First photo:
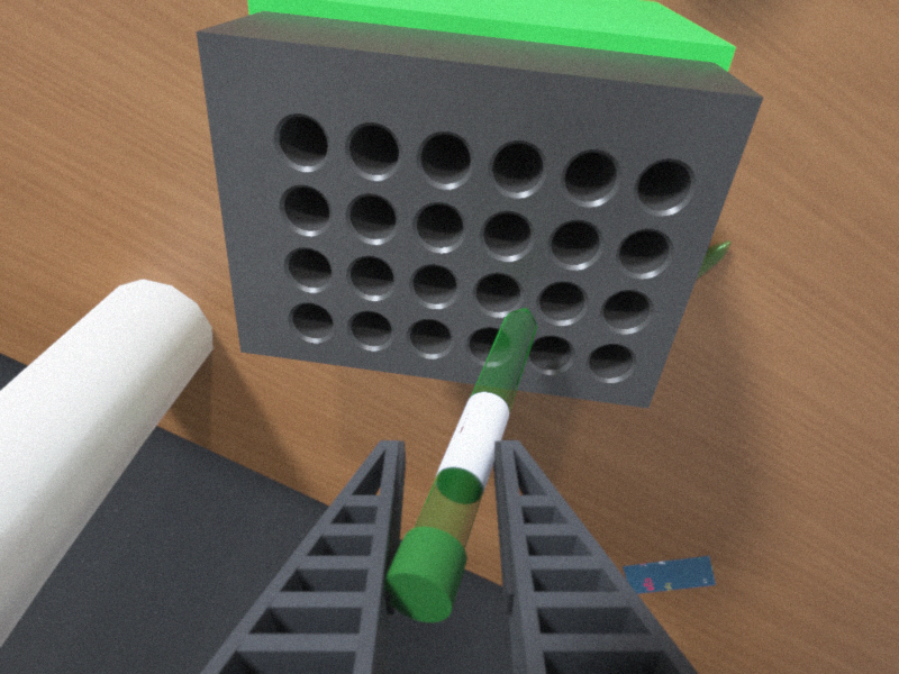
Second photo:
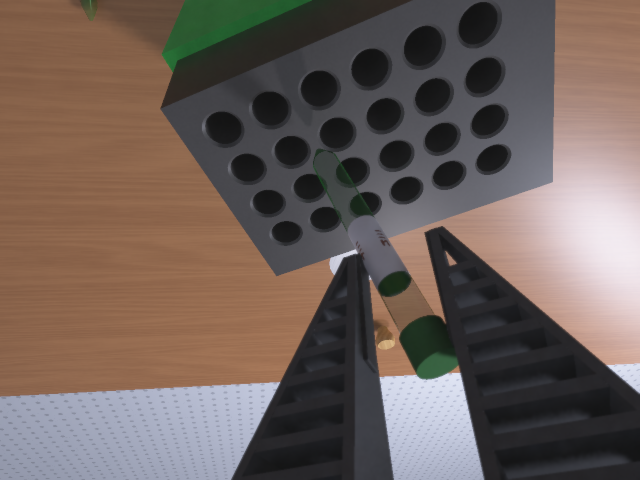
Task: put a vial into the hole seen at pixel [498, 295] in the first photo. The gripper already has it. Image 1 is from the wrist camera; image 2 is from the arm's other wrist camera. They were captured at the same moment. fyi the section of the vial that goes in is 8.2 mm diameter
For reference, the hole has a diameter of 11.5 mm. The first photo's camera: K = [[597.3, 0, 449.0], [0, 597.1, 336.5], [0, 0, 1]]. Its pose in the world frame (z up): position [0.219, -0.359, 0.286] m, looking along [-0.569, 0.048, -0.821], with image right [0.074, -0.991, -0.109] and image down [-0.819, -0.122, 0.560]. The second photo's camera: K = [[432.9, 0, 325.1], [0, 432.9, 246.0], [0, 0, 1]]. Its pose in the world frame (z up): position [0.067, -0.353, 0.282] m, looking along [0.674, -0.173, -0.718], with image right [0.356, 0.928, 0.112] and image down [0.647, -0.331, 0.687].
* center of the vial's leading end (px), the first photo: [525, 311]
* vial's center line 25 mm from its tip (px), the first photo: [505, 365]
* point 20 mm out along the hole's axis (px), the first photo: [494, 339]
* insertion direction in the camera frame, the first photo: [0.11, -0.56, 0.82]
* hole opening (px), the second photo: [336, 134]
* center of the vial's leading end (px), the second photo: [318, 151]
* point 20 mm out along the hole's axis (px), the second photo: [345, 167]
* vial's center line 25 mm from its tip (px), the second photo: [342, 193]
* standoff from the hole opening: 5.8 mm
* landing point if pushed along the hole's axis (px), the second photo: [317, 142]
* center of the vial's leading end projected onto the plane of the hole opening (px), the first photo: [525, 299]
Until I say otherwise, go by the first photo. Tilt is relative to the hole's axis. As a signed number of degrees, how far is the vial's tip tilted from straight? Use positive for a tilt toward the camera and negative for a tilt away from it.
-3°
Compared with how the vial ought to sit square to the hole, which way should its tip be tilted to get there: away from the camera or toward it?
Toward it
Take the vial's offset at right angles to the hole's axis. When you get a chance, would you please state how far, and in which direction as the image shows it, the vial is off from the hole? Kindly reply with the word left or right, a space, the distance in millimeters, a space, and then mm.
right 7.1 mm
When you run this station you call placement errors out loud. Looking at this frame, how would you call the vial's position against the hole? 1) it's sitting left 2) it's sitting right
2
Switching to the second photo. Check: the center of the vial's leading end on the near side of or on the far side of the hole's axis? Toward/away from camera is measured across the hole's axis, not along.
far side
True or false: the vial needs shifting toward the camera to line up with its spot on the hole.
True
